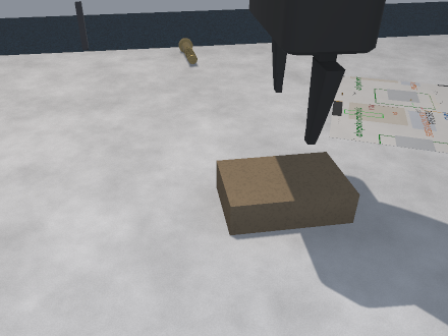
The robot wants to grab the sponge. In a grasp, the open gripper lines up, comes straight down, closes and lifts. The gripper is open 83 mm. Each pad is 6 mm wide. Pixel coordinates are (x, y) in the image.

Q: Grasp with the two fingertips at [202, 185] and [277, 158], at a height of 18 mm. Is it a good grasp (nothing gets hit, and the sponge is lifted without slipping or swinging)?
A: No
